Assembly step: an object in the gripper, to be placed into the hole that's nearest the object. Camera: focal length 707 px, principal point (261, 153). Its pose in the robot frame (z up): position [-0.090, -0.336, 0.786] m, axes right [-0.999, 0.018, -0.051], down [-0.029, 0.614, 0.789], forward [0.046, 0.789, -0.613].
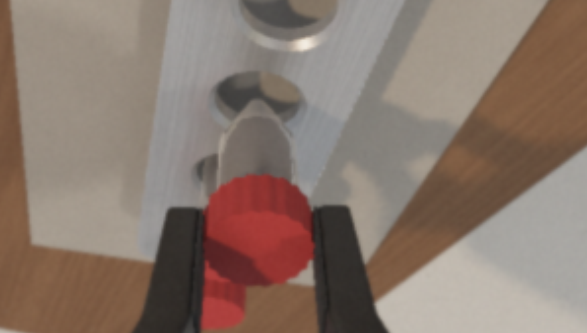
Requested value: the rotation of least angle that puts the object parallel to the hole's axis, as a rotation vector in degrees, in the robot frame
[-12, 4, 0]
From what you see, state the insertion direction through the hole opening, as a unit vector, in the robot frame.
[0.00, 0.00, -1.00]
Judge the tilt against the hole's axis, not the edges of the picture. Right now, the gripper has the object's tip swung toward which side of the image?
Left
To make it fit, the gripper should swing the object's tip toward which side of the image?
Right
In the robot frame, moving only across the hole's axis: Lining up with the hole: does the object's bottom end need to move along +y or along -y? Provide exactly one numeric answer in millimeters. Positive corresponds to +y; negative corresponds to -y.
+1
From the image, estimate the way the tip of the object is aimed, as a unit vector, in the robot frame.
[0.07, 0.21, -0.98]
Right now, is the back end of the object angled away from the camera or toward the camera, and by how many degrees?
Toward the camera, 12 degrees
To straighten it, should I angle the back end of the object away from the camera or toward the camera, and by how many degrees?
Away from the camera, 12 degrees
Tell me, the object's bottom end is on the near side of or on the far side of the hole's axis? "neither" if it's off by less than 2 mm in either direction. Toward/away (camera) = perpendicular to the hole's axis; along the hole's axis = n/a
neither
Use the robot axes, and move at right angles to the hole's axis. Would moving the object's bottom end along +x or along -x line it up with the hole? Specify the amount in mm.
0 mm
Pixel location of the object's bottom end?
(257, 106)
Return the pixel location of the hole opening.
(257, 105)
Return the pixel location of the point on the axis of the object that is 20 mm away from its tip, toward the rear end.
(257, 160)
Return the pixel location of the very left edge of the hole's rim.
(214, 102)
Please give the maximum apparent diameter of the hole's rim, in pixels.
87
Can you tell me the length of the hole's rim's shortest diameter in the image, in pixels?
57
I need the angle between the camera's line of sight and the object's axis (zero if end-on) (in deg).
36
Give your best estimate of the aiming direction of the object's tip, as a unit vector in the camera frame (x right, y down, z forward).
[-0.01, -0.64, 0.77]
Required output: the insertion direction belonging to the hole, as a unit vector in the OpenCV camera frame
[0.05, -0.79, 0.61]
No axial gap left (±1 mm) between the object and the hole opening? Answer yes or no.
Yes
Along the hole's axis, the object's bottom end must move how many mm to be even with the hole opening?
1 mm
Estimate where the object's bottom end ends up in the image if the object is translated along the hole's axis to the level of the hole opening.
(257, 104)
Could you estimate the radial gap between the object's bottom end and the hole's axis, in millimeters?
1
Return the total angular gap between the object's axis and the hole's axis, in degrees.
13
